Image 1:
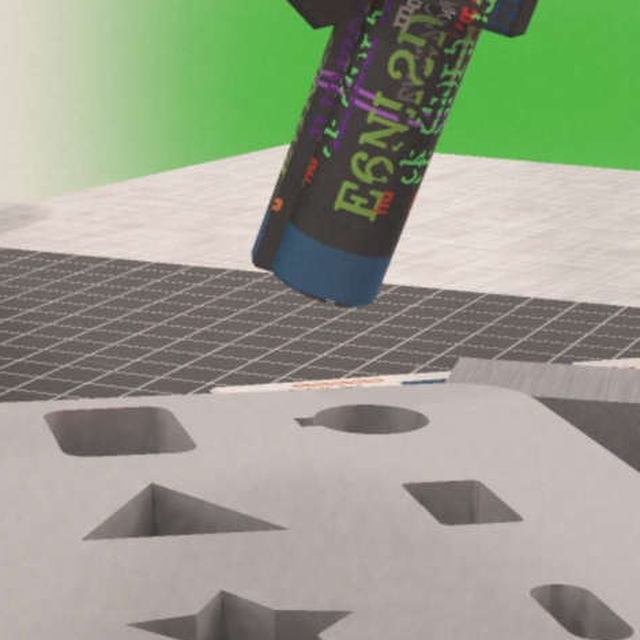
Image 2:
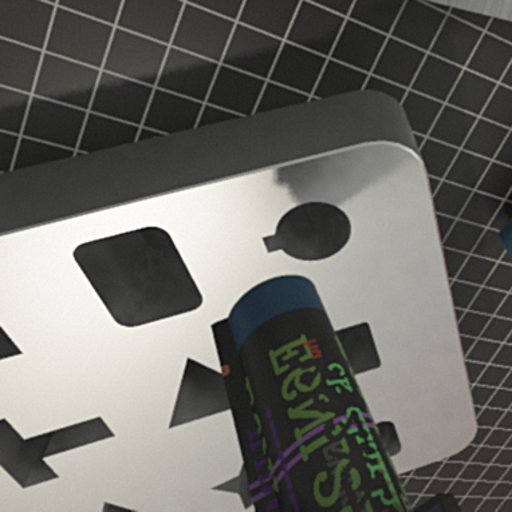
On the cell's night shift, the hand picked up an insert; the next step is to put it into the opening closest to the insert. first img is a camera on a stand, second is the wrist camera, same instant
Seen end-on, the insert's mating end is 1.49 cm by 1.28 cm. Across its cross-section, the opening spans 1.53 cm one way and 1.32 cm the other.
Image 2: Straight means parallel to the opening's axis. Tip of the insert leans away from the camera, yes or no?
No
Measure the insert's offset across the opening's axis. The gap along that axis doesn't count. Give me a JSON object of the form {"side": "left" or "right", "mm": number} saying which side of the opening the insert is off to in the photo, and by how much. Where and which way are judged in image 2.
{"side": "left", "mm": 6.1}
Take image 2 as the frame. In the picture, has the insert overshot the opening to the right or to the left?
It has overshot to the left.
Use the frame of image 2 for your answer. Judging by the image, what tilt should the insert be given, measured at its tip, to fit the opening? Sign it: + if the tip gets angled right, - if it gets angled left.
19°
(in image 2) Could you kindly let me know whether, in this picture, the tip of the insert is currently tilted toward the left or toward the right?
The tip is tilted toward the left.
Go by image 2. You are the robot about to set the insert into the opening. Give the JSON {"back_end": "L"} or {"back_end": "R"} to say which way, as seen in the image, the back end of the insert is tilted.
{"back_end": "R"}
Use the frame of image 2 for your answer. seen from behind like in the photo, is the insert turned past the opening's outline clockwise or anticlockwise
clockwise
